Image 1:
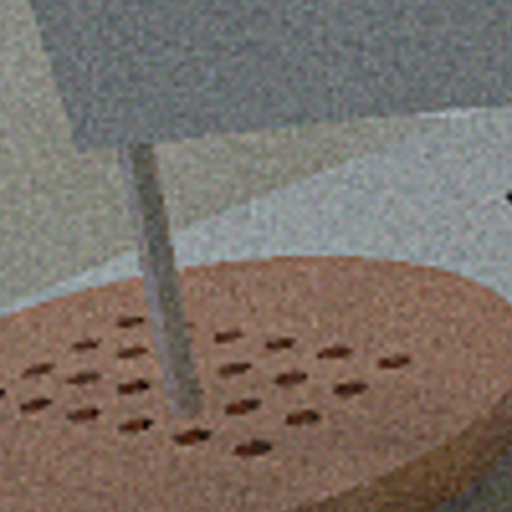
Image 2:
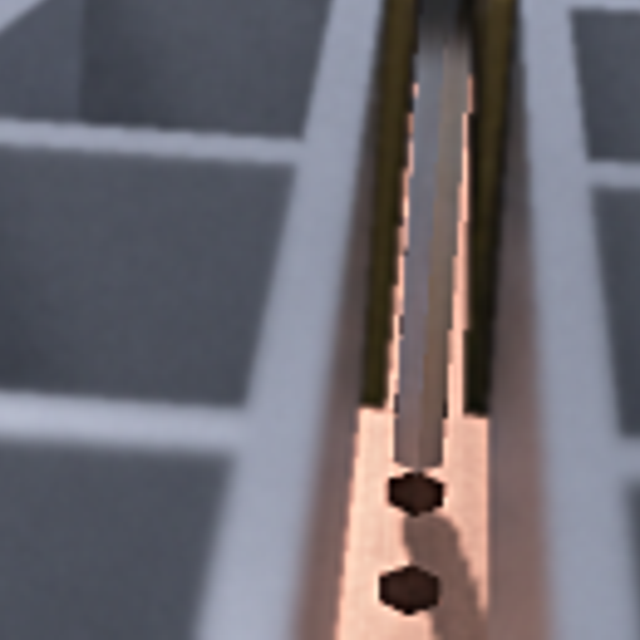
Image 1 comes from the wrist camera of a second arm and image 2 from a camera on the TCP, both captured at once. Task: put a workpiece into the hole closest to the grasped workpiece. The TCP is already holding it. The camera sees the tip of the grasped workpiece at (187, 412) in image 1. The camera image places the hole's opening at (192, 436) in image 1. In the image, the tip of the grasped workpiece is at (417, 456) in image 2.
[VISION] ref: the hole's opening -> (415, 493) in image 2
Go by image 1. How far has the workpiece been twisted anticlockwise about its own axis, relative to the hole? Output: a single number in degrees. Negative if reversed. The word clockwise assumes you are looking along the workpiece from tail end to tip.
0

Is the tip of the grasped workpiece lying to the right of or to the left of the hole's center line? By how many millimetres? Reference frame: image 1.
0 mm

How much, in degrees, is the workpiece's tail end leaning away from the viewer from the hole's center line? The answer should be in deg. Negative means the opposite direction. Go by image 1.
0

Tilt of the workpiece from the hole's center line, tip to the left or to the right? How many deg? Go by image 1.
0°
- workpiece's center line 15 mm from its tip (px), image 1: (157, 264)
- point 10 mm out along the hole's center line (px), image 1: (172, 340)
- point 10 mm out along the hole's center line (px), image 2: (424, 353)
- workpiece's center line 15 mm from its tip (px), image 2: (431, 243)
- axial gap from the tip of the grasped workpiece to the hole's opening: 3 mm
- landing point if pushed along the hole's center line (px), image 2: (415, 492)
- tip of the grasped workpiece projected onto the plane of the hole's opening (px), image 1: (192, 436)
